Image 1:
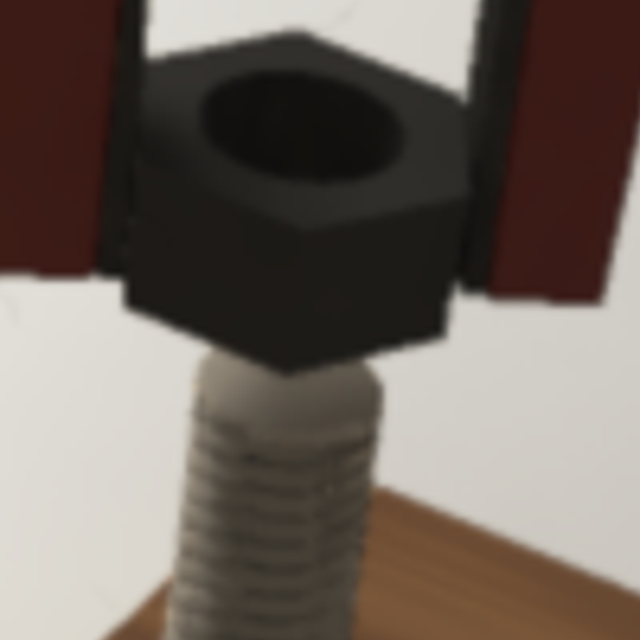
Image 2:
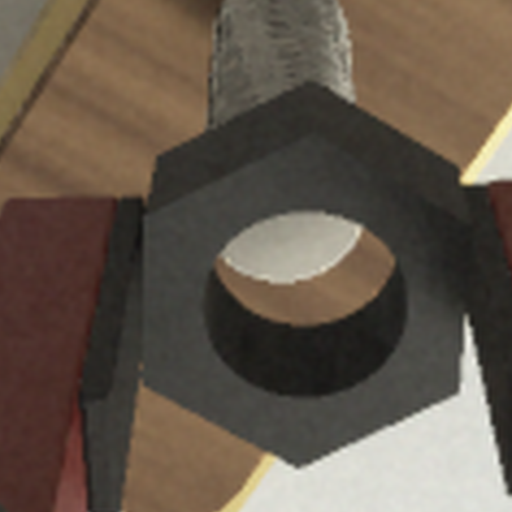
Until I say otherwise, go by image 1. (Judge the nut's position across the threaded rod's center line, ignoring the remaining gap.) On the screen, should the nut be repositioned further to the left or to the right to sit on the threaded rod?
It should be repositioned further to the right.

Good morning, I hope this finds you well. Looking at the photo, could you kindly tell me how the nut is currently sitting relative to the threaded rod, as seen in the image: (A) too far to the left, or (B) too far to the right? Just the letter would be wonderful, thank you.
A

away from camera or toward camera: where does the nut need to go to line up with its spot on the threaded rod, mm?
away from camera, 2 mm

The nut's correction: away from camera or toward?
Away from the camera.

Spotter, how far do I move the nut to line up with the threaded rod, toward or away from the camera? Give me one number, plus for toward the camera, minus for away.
-2 mm
